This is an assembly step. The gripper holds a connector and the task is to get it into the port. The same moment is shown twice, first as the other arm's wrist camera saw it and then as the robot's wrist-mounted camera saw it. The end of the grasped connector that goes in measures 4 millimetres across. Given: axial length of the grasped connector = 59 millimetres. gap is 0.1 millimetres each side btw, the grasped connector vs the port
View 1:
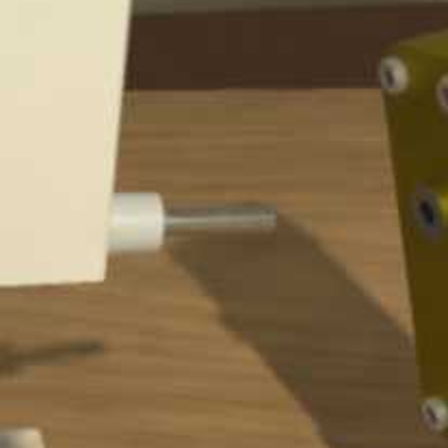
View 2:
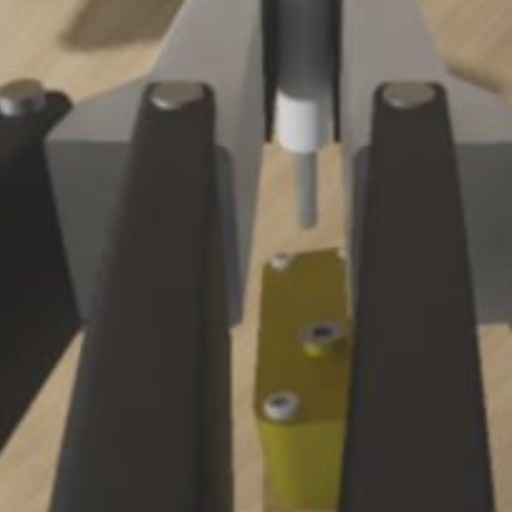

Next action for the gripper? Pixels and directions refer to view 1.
Swing the connector's rear end 17 degrees toward the bottom of the picture, pivoting on its tip. Move the connector 7.2 mm toward the bottom of the picture and 3.2 mm to the far side. Then slide it straight in.
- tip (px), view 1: (275, 219)
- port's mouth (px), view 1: (426, 212)
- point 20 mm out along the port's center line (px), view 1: (320, 252)
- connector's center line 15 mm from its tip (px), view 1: (176, 221)
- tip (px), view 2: (306, 225)
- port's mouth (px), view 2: (322, 332)
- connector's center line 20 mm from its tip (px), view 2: (305, 128)
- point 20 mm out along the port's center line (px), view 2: (308, 241)
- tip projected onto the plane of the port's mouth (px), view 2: (325, 351)
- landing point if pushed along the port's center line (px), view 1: (420, 168)
